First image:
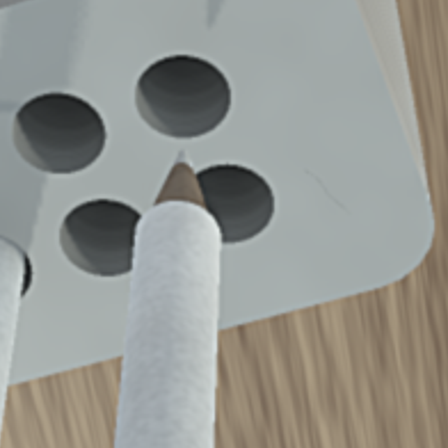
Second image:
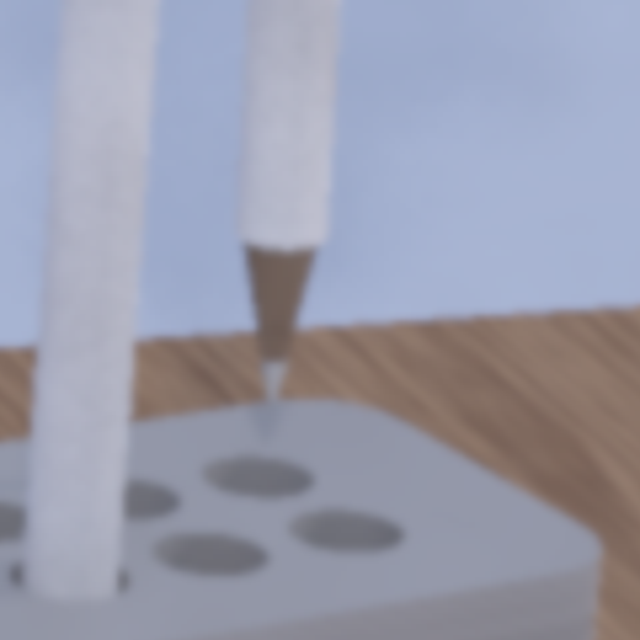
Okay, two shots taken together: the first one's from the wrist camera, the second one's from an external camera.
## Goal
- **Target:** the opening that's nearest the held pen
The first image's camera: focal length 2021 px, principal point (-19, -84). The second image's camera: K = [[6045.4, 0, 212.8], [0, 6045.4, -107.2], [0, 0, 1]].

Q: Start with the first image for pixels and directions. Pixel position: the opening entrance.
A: (182, 97)
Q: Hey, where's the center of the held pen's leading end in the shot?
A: (183, 152)
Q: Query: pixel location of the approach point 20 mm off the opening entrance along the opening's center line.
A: (179, 216)
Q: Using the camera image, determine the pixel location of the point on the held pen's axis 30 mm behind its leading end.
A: (169, 355)
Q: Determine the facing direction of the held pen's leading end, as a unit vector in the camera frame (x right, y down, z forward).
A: [0.13, -0.42, 0.90]
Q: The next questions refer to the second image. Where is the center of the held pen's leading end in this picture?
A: (271, 399)
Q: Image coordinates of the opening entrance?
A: (258, 477)
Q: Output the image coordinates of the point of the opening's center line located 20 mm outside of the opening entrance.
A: (276, 237)
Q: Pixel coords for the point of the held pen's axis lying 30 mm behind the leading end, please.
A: (291, 33)
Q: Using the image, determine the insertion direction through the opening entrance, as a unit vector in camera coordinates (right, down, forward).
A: [-0.07, 0.96, 0.26]
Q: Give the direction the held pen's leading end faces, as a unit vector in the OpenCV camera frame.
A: [-0.05, 0.96, 0.26]
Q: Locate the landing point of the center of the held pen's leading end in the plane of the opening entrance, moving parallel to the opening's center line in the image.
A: (265, 484)
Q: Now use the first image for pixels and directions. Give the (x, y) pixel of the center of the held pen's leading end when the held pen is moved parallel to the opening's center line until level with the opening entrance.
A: (184, 112)
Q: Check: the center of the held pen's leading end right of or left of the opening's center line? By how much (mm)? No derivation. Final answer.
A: 0 mm
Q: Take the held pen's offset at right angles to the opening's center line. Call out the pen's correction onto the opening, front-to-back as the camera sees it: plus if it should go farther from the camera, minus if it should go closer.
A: -2 mm
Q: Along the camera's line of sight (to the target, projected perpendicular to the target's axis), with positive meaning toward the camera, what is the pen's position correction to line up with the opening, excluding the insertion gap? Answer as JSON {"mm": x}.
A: {"mm": 2}
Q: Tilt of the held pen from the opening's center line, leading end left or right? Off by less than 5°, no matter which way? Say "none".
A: none
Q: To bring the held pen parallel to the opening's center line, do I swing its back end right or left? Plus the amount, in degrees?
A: right, 1°
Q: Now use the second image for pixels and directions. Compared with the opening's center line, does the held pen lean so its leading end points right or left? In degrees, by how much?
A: right, 1°
